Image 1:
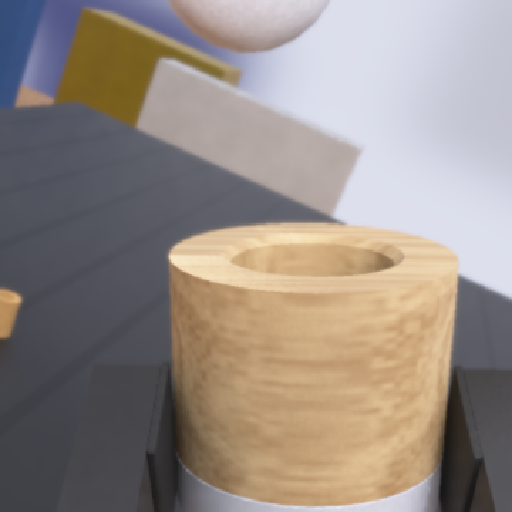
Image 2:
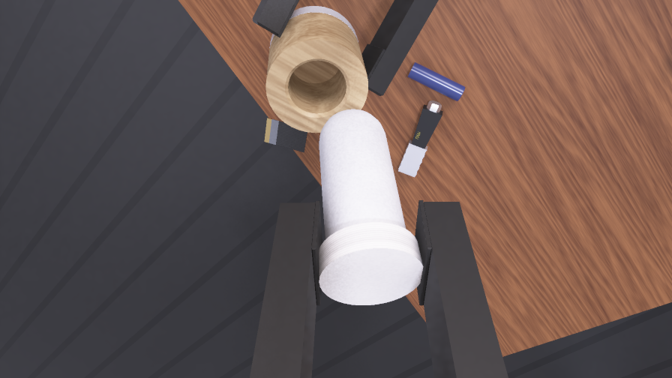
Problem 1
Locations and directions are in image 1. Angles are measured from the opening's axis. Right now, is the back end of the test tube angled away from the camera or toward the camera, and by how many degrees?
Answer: Away from the camera, 6 degrees
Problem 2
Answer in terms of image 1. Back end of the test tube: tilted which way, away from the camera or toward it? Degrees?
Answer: Away from the camera, 6°
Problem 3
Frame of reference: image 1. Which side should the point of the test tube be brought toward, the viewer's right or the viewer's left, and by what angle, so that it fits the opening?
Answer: The viewer's left, 4°
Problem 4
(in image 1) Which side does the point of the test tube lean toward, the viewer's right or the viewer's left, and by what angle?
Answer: The viewer's right, 4°
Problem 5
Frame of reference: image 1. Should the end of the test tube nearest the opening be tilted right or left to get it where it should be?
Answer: left
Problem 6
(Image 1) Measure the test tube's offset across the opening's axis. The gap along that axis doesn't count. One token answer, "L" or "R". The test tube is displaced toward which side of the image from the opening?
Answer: L
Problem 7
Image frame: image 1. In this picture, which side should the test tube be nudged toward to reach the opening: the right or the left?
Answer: It should be nudged toward the right.
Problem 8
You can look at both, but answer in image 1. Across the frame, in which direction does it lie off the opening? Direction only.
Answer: left
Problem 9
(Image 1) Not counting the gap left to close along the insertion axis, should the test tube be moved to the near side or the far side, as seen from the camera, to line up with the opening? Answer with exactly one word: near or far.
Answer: far
